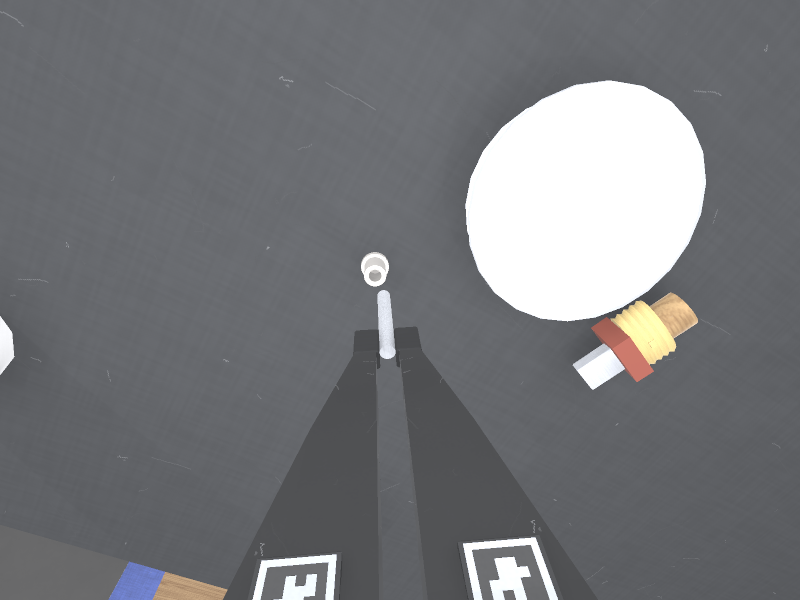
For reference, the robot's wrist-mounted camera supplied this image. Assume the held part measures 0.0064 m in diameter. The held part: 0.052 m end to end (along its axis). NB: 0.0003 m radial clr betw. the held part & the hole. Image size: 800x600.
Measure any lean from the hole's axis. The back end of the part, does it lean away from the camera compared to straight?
Yes

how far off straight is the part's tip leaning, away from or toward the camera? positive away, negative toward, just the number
-3°

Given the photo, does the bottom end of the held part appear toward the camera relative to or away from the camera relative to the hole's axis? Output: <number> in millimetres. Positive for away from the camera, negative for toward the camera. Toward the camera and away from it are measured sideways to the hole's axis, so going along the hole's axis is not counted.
+2

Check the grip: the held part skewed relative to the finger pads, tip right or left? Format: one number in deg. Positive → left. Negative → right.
0

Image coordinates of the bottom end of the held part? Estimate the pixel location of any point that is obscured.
[383, 295]

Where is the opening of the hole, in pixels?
[375, 276]

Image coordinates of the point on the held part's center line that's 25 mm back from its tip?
[385, 319]

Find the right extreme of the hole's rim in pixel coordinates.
[381, 276]

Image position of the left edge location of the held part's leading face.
[377, 296]

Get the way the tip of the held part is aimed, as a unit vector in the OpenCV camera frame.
[-0.06, -0.44, 0.89]

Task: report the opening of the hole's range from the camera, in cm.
23.8 cm

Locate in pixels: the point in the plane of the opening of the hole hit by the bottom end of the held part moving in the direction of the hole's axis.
[382, 279]
